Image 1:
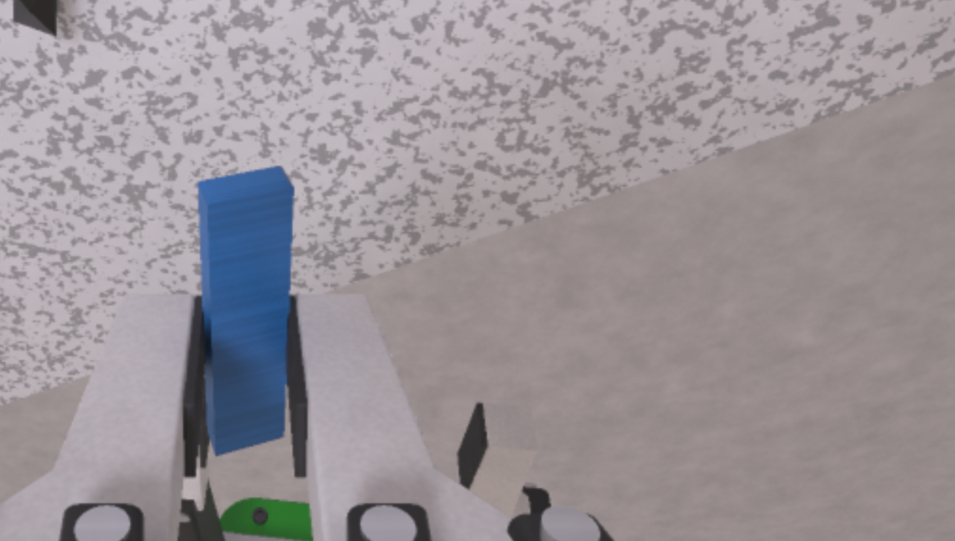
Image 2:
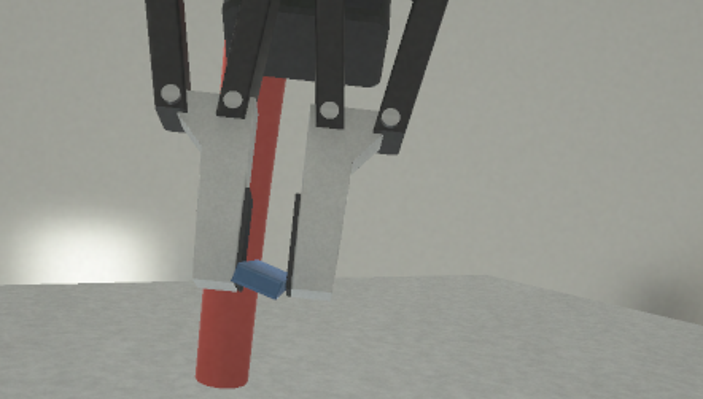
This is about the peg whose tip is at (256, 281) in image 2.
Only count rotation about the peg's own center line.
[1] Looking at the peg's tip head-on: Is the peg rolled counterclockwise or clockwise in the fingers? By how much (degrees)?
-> Clockwise, 17.6°
